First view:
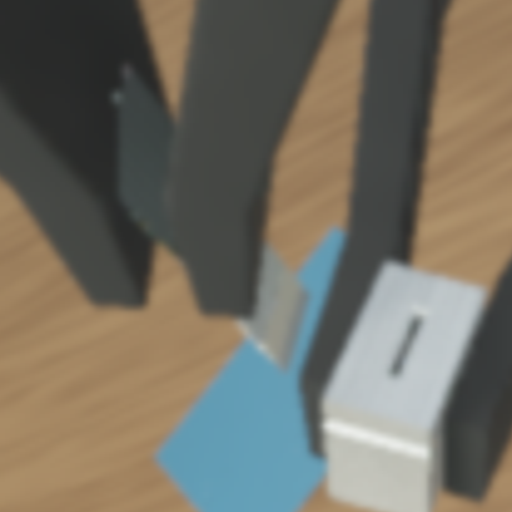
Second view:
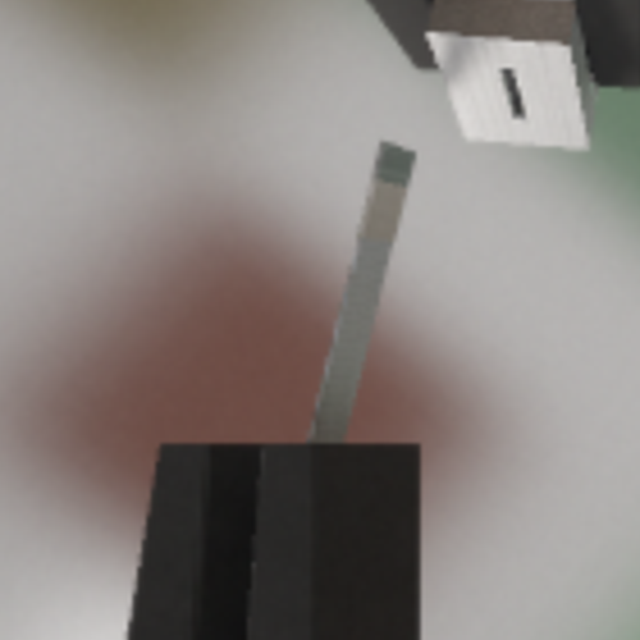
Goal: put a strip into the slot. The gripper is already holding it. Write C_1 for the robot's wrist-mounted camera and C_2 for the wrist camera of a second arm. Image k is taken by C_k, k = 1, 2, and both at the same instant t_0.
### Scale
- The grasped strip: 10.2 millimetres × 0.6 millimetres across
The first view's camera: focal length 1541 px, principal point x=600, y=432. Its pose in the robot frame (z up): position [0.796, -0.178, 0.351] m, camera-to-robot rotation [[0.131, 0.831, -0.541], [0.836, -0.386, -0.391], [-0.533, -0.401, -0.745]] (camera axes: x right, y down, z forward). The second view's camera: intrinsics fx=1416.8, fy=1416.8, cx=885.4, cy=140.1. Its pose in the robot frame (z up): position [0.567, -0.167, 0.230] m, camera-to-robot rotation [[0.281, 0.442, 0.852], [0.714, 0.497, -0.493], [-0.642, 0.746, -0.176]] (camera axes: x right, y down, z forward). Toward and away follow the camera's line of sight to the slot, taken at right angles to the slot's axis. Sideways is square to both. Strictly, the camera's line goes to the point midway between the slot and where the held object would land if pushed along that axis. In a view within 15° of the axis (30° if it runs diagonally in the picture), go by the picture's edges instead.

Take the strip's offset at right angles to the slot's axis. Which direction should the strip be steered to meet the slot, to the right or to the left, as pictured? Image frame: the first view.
It should be steered to the right.
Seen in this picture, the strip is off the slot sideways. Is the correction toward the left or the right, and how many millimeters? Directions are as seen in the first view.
Toward the right, 13.4 mm
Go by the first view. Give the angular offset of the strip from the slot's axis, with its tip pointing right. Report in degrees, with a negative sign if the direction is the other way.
14
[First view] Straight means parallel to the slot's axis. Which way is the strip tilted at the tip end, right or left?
Right
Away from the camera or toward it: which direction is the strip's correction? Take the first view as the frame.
Away from the camera.
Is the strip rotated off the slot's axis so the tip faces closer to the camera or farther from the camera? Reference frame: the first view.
farther
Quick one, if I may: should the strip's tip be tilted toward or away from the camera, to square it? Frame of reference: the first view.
Toward
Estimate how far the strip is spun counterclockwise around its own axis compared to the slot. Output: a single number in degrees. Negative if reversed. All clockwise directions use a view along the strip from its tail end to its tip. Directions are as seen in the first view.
2
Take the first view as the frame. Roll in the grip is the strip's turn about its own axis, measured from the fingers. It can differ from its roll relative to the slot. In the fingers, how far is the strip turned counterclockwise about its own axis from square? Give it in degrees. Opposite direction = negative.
-10
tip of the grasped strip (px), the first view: x=297, y=333
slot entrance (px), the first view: x=407, y=342
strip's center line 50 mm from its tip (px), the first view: x=136, y=148
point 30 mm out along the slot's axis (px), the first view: x=410, y=178
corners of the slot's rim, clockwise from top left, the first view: x=416, y=310, x=425, y=312, x=397, y=376, x=389, y=374
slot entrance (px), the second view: x=513, y=95
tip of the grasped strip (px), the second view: x=399, y=146
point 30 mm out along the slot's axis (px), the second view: x=461, y=375
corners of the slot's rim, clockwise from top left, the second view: x=501, y=69, x=512, y=70, x=525, y=119, x=515, y=118
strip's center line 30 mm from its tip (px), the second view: x=329, y=429
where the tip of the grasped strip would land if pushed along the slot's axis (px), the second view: x=407, y=111
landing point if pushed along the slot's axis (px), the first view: x=298, y=353
